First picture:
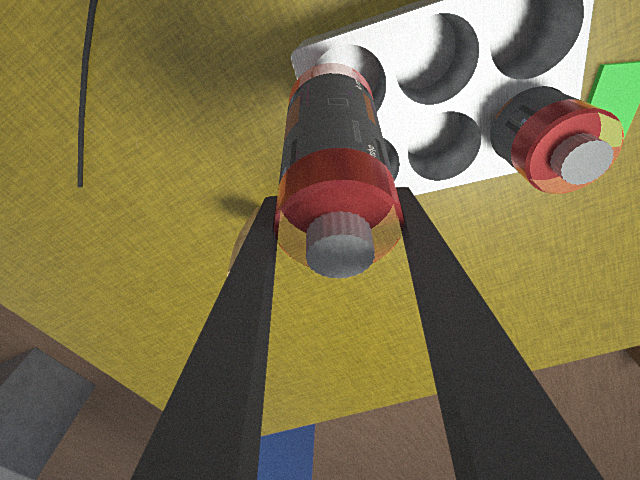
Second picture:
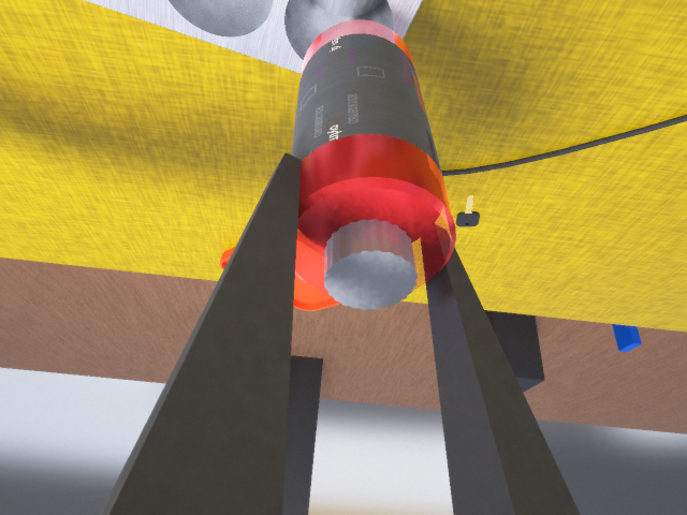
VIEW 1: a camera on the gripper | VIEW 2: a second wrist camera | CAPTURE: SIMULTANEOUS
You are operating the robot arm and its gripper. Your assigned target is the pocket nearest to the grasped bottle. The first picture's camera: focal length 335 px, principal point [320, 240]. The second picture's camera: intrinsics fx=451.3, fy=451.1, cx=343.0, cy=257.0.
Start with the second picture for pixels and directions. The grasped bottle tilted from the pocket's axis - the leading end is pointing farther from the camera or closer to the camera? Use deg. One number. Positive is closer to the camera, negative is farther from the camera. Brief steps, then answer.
If it were straight, the grasped bottle would be seen about 38° from end-on
It's seen about 26° from end-on
Its tail end leans 38 - 26 = 12° closer to the camera, so its leading end points farther from the camera
Final answer: -12

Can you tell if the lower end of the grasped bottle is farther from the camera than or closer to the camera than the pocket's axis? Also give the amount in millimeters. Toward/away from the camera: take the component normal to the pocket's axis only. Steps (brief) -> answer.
Leading end at [357, 77], pocket at [338, 28]
Gap along the axis ≈ 32.7 mm
Pushed straight in, it lands at [361, 35]
Its miss has a component of 4.3 px farther from the camera
Scale that way ≈ 1.86 px/mm
Offset = 4.3 / 1.86 = 2.3 mm
Final answer: Farther, 2.3 mm

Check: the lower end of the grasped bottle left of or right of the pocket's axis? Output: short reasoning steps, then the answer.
Leading end at [357, 77], pocket at [338, 28]
Gap along the axis ≈ 32.7 mm
Pushed straight in, it lands at [361, 35]
Its miss has a component of 22.9 px right
Scale that way ≈ 1.98 px/mm
Offset = 22.9 / 1.98 = 11.6 mm
Final answer: Right
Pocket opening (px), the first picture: [347, 88]
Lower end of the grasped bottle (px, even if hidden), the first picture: [330, 106]
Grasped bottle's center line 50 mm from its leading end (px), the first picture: [333, 149]
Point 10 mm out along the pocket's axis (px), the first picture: [347, 91]
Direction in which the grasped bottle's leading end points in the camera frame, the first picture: [-0.01, -0.74, 0.68]
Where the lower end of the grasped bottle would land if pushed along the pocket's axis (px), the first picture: [331, 94]
